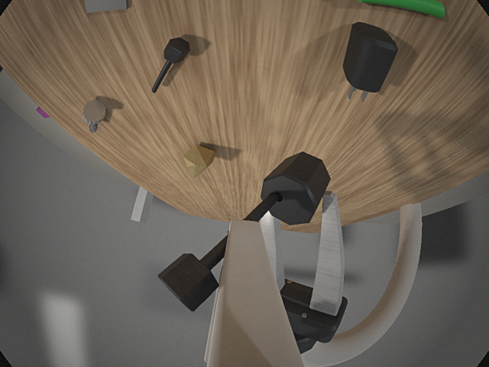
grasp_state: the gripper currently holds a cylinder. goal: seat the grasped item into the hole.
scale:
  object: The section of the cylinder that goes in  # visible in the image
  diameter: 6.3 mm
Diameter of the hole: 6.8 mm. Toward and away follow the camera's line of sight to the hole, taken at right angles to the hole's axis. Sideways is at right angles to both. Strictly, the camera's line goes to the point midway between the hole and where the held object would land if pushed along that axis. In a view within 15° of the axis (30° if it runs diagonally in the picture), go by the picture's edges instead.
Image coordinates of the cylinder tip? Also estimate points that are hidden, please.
(273, 197)
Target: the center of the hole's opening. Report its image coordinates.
(277, 197)
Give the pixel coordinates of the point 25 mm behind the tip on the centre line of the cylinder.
(248, 222)
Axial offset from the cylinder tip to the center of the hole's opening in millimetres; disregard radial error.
2 mm
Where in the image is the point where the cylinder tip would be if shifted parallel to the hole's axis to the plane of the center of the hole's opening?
(275, 195)
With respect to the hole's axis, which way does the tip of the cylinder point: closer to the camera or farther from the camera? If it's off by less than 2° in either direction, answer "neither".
neither
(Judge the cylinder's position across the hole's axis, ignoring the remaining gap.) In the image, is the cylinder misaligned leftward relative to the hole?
Yes
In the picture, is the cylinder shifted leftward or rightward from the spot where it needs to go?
It's shifted leftward.
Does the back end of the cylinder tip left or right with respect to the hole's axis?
Left
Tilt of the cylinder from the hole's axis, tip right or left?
Right
